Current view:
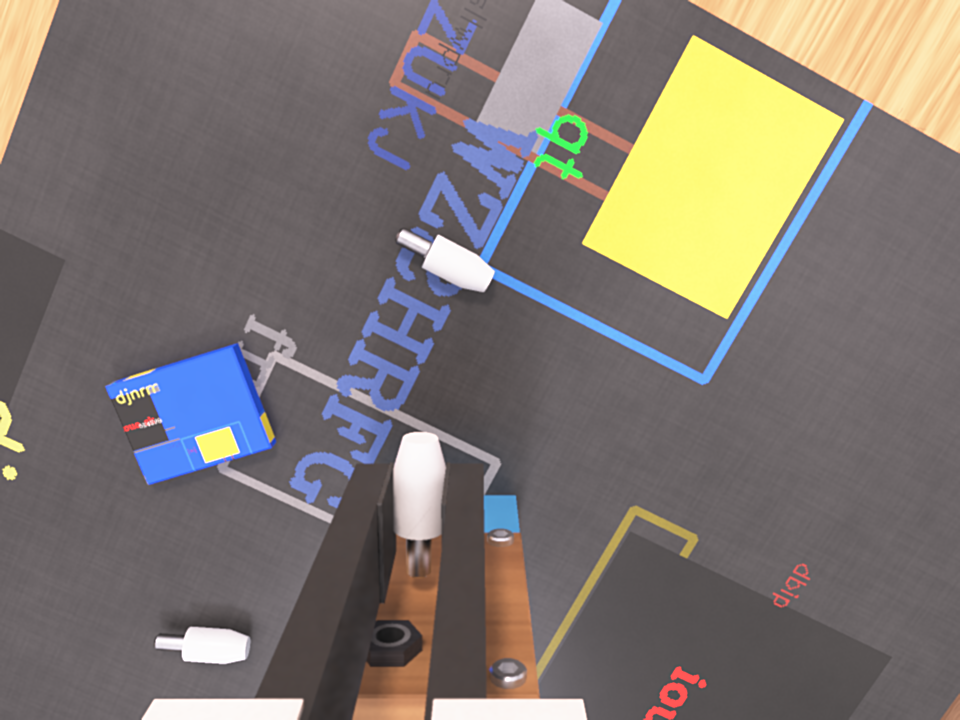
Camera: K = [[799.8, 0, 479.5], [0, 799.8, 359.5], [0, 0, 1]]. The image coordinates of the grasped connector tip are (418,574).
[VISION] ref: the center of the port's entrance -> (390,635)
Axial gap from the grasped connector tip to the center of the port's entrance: 3 mm
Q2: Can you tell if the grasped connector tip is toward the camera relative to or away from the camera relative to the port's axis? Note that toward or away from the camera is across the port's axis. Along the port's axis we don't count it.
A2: Away
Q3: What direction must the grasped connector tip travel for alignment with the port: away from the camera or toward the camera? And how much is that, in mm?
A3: Toward, 18 mm
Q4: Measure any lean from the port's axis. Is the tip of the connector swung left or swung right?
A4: It's swung left.
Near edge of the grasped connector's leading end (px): (418,578)
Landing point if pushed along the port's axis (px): (418,587)
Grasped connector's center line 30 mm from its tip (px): (420,444)
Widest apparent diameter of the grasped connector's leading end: 18 px
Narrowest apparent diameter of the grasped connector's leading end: 9 px
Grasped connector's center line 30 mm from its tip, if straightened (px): (416,443)
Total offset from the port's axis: 19 mm
